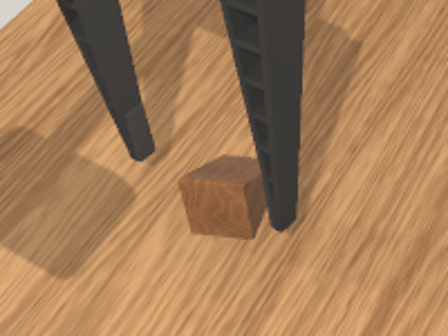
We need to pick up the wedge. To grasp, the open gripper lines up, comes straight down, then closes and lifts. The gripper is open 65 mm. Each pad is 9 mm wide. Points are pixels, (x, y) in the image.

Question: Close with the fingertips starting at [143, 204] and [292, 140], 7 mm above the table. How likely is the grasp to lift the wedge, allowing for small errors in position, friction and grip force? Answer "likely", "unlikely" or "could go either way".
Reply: unlikely
